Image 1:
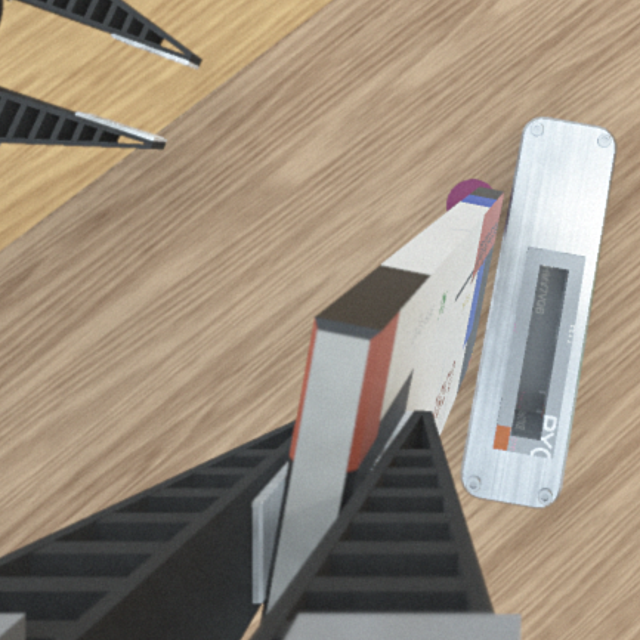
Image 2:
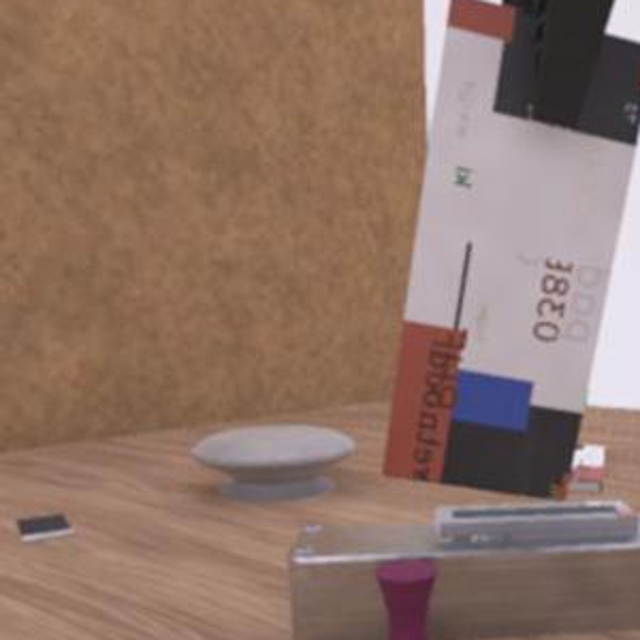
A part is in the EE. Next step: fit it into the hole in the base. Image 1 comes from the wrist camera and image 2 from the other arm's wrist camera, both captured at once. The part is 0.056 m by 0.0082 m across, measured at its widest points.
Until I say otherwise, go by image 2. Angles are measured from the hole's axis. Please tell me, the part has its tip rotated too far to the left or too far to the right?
Too far to the left.
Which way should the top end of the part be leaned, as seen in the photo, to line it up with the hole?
Left
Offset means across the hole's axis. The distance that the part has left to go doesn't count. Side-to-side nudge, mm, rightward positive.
20.1 mm
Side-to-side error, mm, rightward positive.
-20.1 mm
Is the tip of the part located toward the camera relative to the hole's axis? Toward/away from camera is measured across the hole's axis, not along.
yes
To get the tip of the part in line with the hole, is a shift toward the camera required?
no
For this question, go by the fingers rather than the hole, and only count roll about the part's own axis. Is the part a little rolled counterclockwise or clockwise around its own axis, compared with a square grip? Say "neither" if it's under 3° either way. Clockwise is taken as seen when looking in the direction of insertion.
clockwise
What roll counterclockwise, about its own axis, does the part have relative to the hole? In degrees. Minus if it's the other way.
-1
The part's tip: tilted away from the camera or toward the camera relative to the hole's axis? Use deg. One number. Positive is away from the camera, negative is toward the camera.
-1
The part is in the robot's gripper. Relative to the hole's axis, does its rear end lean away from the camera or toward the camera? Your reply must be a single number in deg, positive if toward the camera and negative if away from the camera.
-1
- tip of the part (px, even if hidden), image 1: (476, 272)
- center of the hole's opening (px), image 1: (540, 351)
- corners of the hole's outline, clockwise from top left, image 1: (539, 264), (569, 269), (540, 440), (510, 435)
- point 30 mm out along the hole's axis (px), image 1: (538, 373)
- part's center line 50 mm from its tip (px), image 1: (443, 325)
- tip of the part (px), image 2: (474, 487)
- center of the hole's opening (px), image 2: (535, 511)
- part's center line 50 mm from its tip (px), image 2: (502, 321)
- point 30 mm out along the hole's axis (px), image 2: (537, 426)
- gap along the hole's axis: 15.5 mm
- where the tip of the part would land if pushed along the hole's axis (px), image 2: (474, 535)
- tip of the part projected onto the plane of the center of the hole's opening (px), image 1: (481, 268)
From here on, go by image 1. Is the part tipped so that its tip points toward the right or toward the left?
Its tip points toward the right.
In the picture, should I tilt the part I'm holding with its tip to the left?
Yes
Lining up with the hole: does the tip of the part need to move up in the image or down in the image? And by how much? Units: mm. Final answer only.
down, 28.4 mm
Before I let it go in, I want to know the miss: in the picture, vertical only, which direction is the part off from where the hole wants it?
Up
